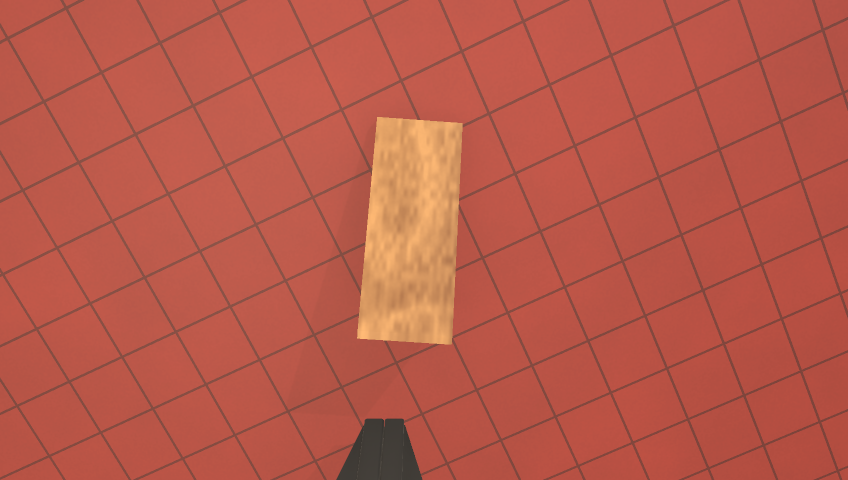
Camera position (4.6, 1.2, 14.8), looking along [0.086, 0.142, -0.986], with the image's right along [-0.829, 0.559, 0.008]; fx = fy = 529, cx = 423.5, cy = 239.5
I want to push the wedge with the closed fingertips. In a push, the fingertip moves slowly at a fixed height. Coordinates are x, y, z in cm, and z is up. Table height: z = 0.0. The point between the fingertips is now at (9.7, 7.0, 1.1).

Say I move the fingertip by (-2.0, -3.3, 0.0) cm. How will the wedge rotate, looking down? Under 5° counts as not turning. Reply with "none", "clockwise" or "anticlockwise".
clockwise

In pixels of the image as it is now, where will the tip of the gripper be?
(375, 295)

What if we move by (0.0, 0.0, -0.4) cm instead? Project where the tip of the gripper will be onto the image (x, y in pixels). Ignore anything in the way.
(385, 421)

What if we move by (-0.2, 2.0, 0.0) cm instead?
(431, 477)
